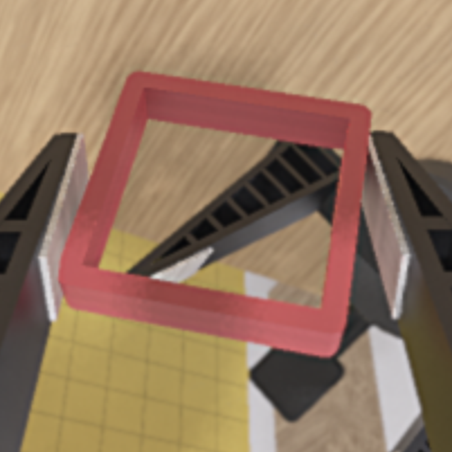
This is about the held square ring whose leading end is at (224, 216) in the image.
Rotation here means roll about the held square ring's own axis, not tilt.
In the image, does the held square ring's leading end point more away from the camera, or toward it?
away
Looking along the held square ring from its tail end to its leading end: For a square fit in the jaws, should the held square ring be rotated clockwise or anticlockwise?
anticlockwise
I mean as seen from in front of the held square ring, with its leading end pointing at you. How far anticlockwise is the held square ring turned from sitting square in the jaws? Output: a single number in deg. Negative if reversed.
12
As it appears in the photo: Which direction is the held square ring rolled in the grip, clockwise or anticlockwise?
clockwise
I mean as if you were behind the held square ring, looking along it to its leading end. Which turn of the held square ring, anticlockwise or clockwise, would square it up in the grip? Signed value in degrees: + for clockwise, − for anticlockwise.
-12
